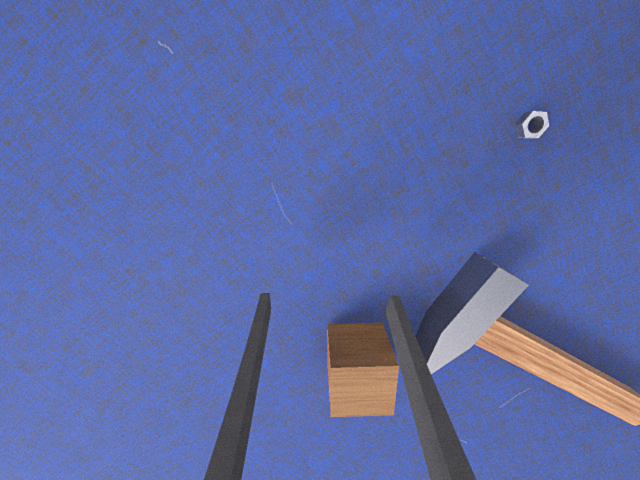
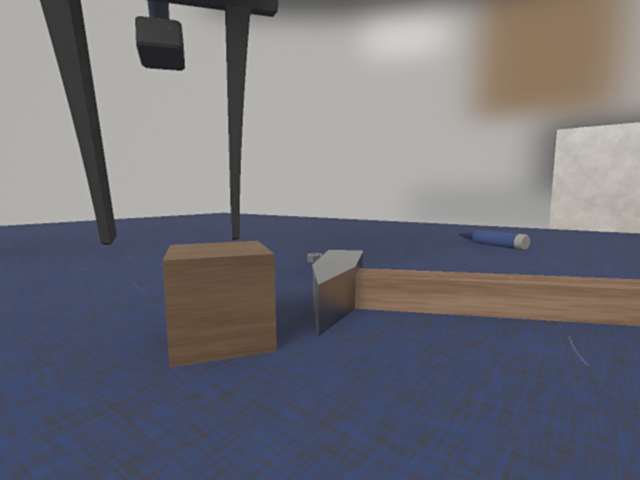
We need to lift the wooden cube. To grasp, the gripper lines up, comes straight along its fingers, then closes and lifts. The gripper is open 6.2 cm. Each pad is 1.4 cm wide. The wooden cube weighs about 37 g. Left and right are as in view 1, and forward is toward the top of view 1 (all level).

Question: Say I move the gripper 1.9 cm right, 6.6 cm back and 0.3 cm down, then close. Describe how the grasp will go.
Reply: It's held firmly, and lifts cleanly.

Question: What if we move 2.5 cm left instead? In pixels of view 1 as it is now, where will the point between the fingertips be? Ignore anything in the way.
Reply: (282, 302)

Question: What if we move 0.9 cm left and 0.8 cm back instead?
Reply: (311, 315)

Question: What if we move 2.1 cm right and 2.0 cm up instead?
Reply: (378, 326)

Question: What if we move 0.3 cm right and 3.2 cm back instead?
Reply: (333, 350)

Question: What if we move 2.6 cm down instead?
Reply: (327, 278)

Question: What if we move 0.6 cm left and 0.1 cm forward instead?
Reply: (318, 300)
